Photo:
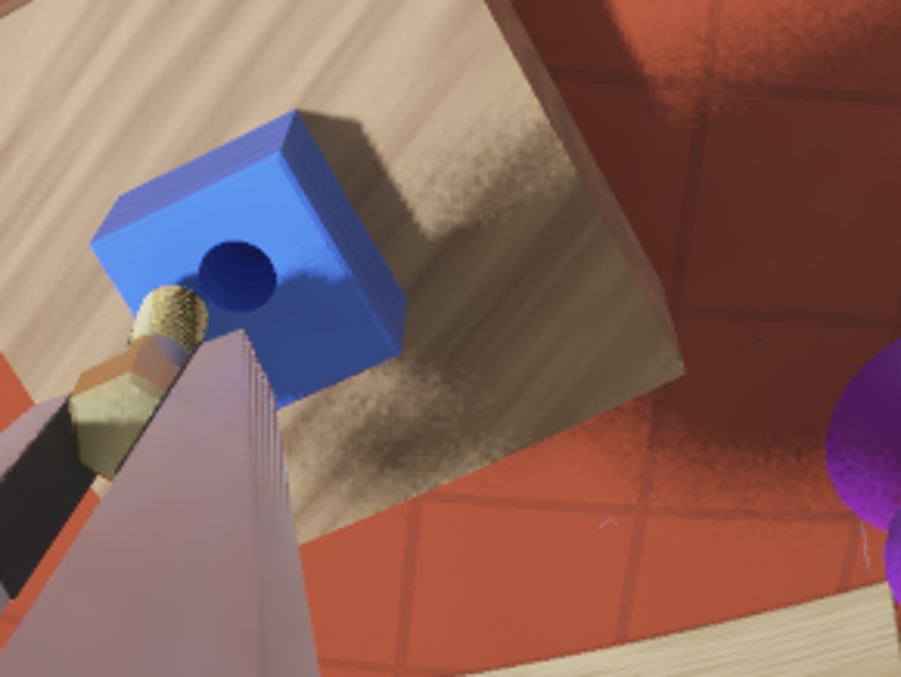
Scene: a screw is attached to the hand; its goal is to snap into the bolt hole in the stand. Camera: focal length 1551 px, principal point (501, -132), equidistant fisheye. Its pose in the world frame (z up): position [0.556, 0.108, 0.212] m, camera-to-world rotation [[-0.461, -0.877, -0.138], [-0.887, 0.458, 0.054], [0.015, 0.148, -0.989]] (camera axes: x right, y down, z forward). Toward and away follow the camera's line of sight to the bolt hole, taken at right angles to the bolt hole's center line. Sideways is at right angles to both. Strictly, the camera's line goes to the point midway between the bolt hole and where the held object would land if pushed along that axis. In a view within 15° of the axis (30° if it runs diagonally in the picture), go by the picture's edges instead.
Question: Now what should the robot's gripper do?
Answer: Swing the screw's tail end 2° left, pivoting on its tip. Move the screw 5.0 mm right and 5.2 mm closer to the camera. Then push it straight in.
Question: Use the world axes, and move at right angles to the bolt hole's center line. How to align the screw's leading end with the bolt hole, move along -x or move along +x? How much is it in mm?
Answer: -x, 0.6 mm
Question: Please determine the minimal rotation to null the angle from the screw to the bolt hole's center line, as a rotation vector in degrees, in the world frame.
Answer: [-1, 1, 0]
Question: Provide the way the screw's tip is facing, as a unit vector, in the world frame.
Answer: [0.02, 0.03, -1.00]
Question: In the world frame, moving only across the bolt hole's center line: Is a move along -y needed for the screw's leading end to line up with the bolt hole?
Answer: yes
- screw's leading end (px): (175, 313)
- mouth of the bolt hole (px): (237, 276)
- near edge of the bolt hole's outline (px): (250, 243)
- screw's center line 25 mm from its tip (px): (139, 419)
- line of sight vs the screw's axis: 27°
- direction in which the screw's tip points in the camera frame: [-0.05, -0.16, 0.99]
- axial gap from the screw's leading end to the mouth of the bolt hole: 4.7 mm
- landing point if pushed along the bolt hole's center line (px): (182, 297)
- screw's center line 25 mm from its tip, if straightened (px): (130, 417)
